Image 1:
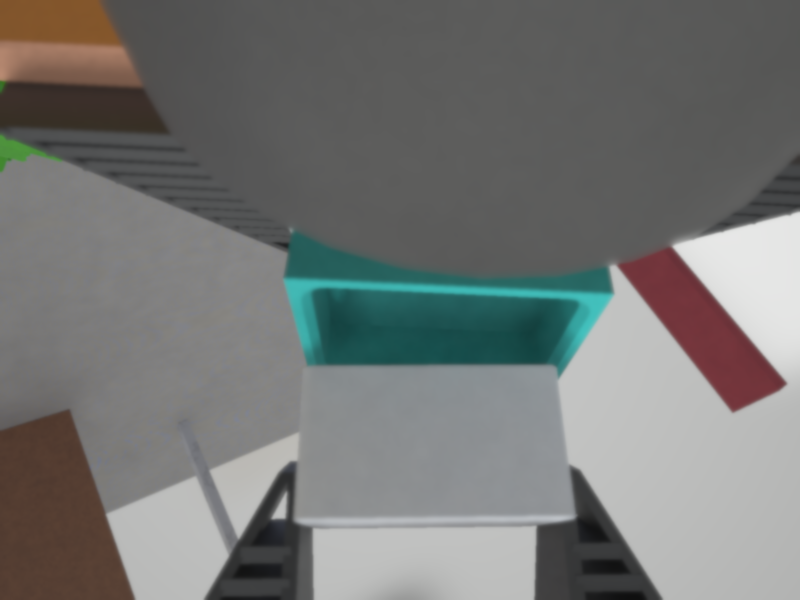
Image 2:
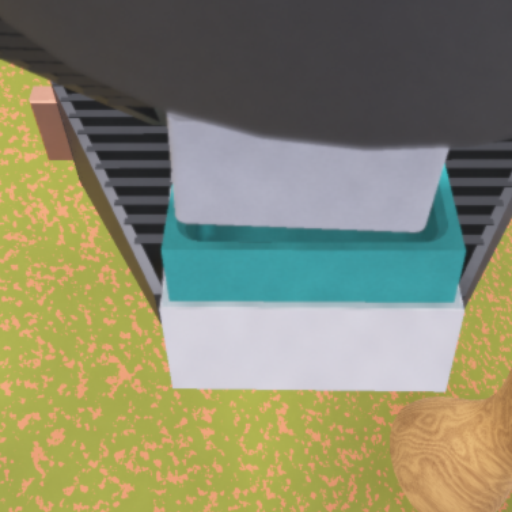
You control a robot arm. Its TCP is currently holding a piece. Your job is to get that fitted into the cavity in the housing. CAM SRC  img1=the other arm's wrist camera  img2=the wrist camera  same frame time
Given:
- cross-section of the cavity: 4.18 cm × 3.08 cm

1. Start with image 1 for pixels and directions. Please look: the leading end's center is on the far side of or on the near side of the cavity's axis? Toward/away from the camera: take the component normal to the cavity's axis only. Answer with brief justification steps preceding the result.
Image 1: leading end at (425, 389), cavity at (438, 344)
Image 2: leading end at (299, 162), cavity at (309, 174)
Let g be the gap along the axis, d the offset away from image 1's camera, and s the offset to the right in image 1
s ≈ -2.2 mm
In image 1 it looks 7.8 mm out along the axis: 0.89 g + 0.46 d + 0.01 s = 7.8
In image 2 it looks 2.0 mm out along the axis: 0.76 g - 0.65 d + 0.07 s = 2.0
Solving: g = 6.5 mm, d = 4.3 mm
Answer: far side
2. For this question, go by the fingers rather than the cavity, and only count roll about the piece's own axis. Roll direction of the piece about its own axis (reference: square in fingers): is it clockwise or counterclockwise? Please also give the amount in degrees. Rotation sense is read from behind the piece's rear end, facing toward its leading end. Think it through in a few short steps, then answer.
Across its leading end, its midline runs from (312, 389) to (536, 389)
Square in the fingers, that would run from (312, 389) to (536, 389)
So it's rolled about 0°
Answer: 0 degrees
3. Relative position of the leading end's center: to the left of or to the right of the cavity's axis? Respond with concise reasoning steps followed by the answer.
Leading end at (425, 389), cavity at (438, 344)
Gap along the axis ≈ 6.5 mm
Pushed straight in, it lands at (425, 355)
Its miss has a component of 12.4 px left
Scale that way ≈ 5.67 px/mm
Offset = 12.4 / 5.67 = 2.2 mm
Answer: left
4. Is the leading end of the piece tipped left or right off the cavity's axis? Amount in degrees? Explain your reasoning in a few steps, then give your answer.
Leading end at (425, 389)
20 mm back along its center line: (428, 512)
If it were straight, that would be at (423, 509)
The difference has a component of 5.8 px right
At about 6.36 px/mm, that's 5.8 / 6.36 = 0.9 mm
Its rear end leans asin(0.9 / 20) = 3° that way, so its leading end points left
Answer: left, 3 degrees
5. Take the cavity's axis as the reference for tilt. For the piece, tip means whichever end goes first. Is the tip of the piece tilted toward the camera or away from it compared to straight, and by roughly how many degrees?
Toward the camera, 7°
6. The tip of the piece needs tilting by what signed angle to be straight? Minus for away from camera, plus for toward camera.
-7°
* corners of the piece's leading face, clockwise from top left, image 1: (301, 365), (559, 364), (519, 408), (320, 409)
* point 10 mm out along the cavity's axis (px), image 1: (438, 399)
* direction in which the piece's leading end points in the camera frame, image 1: [-0.01, -0.91, 0.41]
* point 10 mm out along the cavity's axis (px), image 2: (310, 128)
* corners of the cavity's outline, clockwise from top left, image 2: (199, 122), (417, 121), (442, 236), (182, 235)
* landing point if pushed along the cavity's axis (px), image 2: (299, 191)
